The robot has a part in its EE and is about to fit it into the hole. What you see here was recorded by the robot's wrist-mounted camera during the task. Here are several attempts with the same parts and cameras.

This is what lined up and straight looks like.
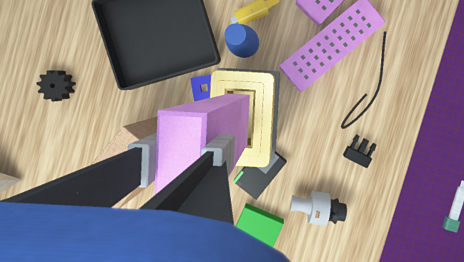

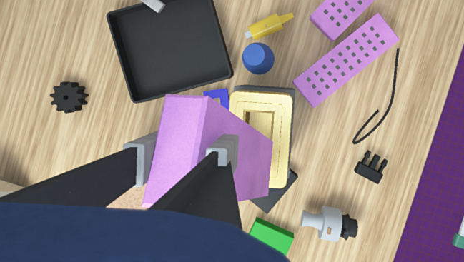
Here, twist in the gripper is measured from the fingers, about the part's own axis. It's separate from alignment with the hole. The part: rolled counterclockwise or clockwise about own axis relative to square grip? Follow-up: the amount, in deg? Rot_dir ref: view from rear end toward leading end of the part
Clockwise, 2 degrees
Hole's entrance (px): (256, 139)

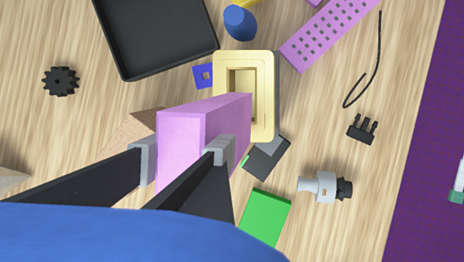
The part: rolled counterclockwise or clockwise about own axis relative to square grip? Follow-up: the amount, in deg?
Counterclockwise, 1 degree
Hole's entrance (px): (241, 95)

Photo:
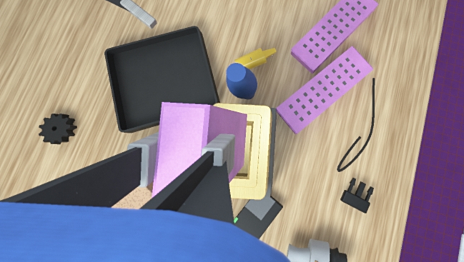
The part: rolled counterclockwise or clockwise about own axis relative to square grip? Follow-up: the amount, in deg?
0 degrees
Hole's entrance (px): (236, 148)

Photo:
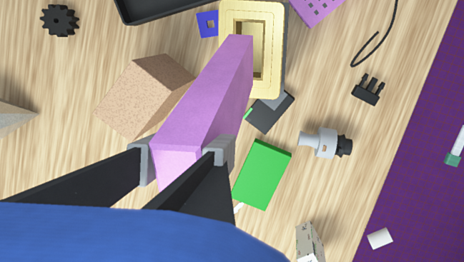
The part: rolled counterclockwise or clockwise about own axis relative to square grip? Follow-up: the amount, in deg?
0 degrees
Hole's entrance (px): (248, 50)
